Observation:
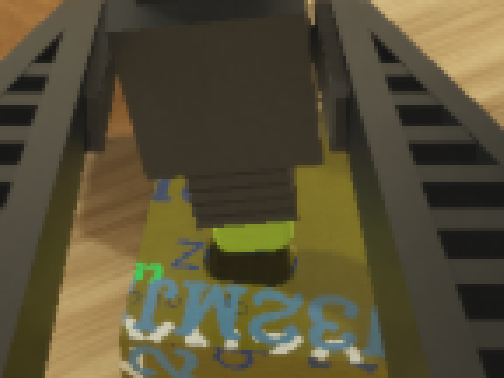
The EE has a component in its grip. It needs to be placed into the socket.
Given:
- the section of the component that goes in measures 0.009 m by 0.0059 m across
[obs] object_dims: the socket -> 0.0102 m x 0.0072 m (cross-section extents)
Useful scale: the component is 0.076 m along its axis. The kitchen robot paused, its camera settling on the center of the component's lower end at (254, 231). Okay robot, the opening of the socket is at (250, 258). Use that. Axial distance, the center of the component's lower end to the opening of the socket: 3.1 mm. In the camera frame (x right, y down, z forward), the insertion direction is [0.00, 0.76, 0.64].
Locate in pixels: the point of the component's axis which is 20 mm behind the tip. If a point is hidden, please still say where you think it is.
(233, 124)

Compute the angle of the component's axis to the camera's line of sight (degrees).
36

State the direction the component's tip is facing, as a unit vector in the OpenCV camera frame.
[0.13, 0.67, 0.73]

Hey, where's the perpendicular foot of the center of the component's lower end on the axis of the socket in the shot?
(250, 240)

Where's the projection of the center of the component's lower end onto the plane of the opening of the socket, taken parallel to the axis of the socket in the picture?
(254, 249)

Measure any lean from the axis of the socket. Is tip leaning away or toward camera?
away

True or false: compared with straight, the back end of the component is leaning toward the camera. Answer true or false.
true

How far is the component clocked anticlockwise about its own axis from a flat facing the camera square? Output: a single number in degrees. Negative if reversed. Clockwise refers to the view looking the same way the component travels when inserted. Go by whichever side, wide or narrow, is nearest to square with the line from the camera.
-7

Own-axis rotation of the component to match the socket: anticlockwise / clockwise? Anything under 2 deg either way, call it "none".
clockwise

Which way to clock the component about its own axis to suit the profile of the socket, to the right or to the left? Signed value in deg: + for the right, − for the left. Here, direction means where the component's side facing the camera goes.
-8

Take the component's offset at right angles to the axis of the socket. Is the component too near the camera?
No

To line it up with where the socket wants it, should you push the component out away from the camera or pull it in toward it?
Pull in

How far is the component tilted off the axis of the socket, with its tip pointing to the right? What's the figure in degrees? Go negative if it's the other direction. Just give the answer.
7

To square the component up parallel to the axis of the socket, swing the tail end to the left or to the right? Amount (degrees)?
7 deg right
